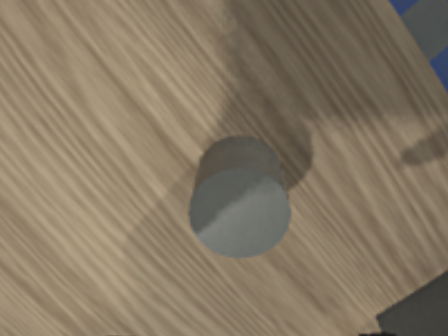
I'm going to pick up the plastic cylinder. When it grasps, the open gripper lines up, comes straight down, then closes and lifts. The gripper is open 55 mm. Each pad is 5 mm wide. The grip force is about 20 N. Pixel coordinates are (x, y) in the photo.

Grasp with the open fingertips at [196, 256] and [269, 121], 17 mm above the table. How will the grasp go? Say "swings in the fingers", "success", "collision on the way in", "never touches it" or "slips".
success
